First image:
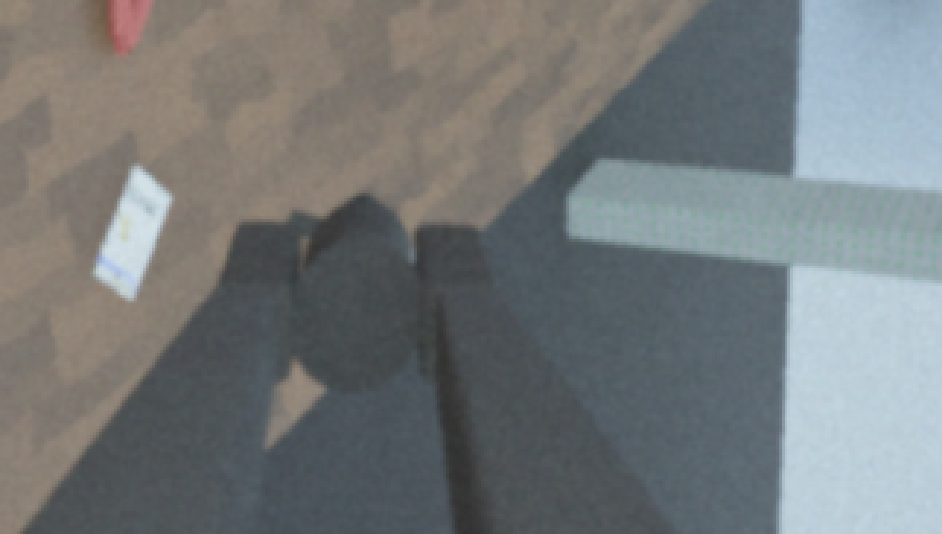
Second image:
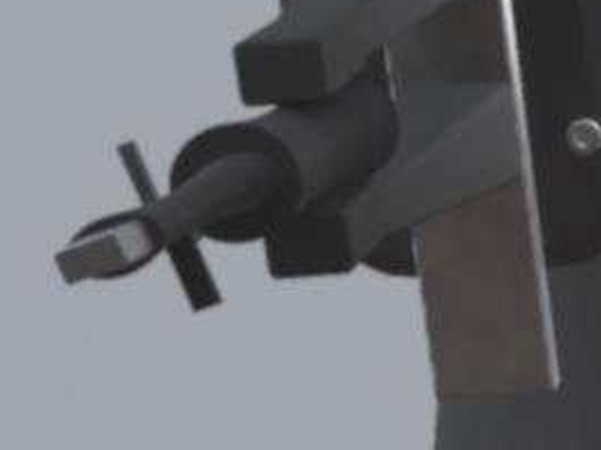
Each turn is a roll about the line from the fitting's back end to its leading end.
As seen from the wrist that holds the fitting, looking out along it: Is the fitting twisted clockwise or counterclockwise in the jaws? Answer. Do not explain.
clockwise
